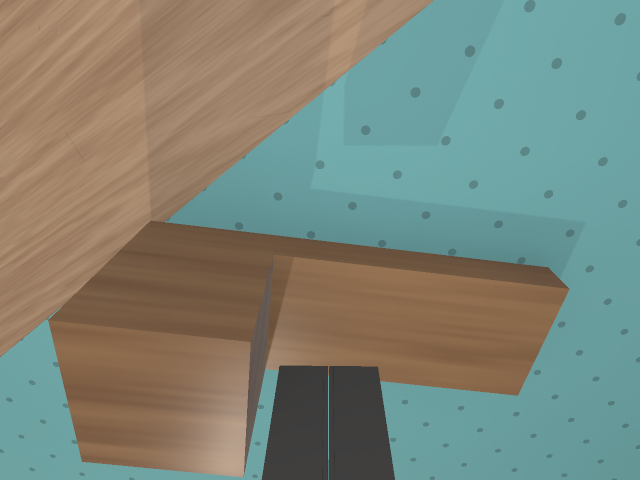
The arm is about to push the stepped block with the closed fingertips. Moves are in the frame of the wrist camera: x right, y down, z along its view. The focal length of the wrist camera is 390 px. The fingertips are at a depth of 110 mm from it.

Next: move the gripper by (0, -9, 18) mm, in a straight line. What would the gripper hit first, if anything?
Nothing
